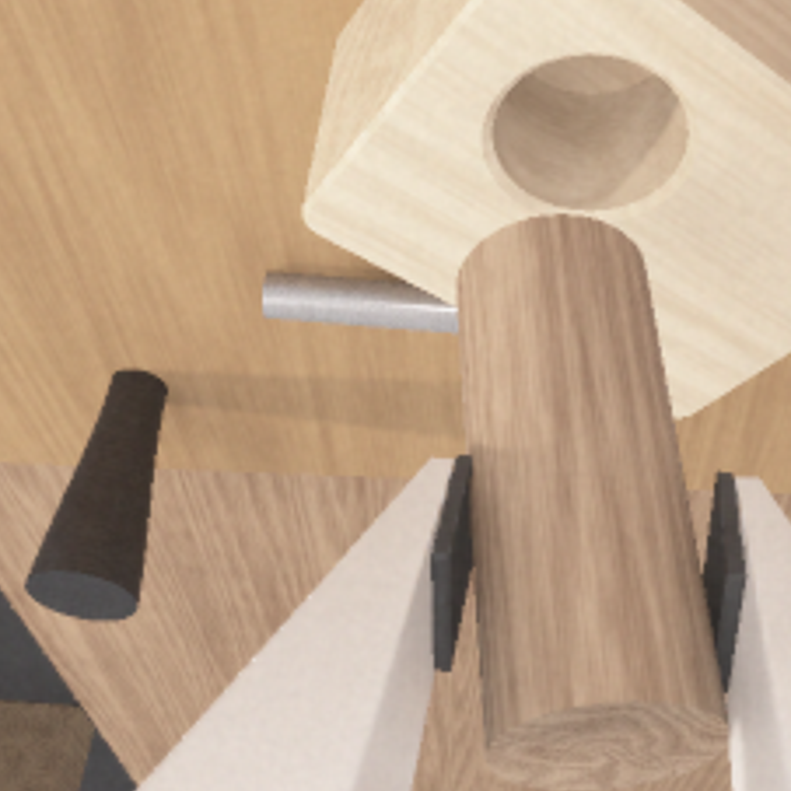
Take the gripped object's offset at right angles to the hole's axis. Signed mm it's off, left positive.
4.6 mm
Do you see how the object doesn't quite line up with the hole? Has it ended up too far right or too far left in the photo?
It's ended up too far left.
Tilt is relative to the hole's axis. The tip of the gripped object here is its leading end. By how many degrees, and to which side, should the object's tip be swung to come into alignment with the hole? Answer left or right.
7 degrees, right
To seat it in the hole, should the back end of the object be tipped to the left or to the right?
left
